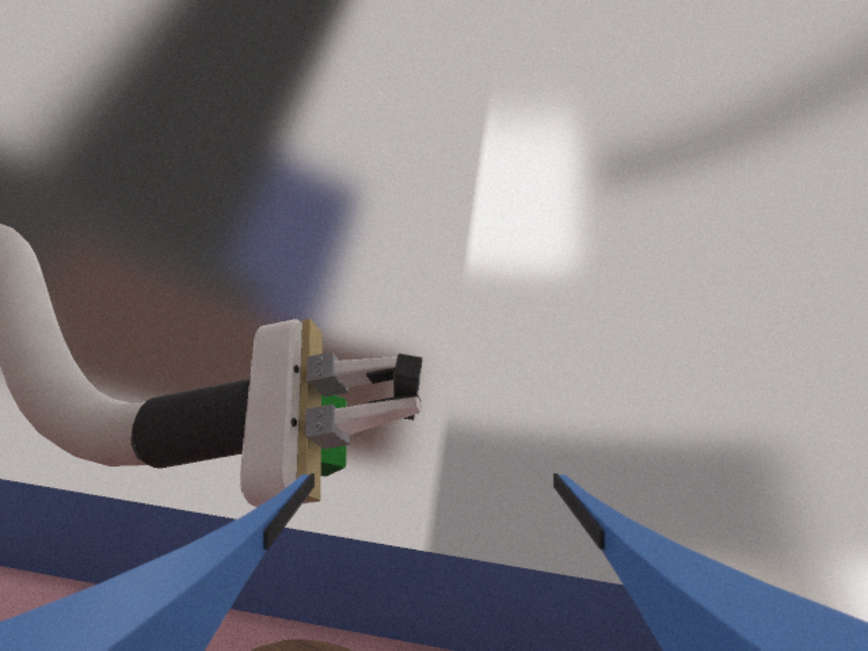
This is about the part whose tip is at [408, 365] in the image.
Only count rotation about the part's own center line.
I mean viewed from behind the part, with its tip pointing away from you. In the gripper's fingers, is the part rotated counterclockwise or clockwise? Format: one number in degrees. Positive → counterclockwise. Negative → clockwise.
16
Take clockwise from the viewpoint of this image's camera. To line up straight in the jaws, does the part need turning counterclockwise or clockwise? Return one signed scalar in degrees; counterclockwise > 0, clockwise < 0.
16
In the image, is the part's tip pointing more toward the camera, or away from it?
toward
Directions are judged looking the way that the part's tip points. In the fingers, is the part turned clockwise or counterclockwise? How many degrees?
16° counterclockwise
